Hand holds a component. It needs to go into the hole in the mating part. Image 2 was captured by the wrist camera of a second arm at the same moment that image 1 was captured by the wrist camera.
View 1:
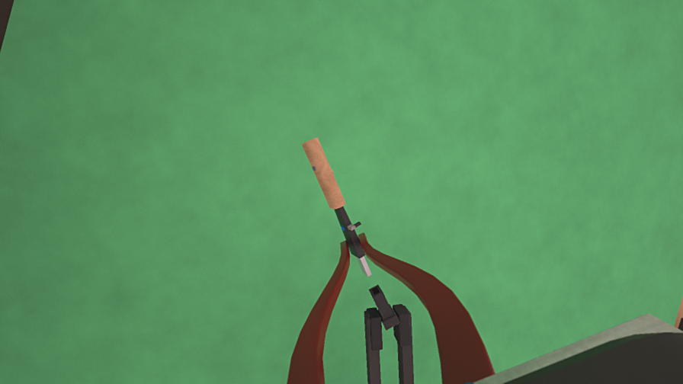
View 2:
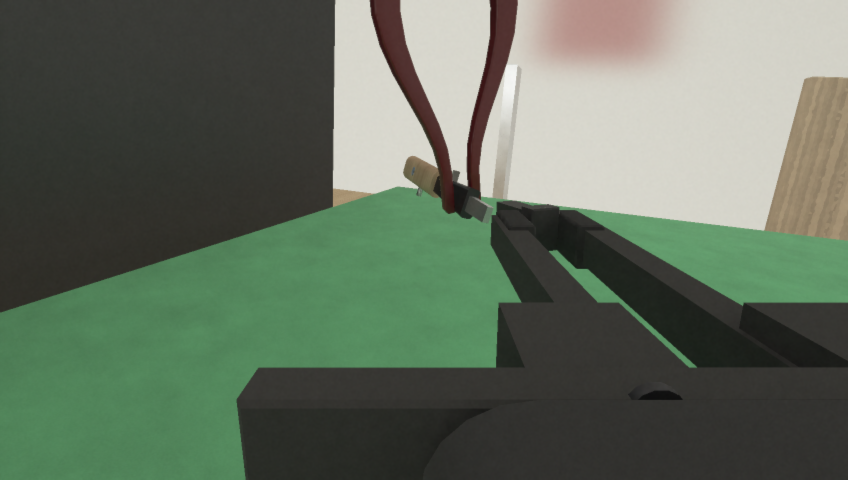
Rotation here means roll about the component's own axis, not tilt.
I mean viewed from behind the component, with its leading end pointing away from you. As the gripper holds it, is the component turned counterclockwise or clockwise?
counterclockwise

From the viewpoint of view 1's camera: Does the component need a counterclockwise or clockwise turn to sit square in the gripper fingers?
clockwise

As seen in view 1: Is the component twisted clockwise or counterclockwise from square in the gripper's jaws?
counterclockwise

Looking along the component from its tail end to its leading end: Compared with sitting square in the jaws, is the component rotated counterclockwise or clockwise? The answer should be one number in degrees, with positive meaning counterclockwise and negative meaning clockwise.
24
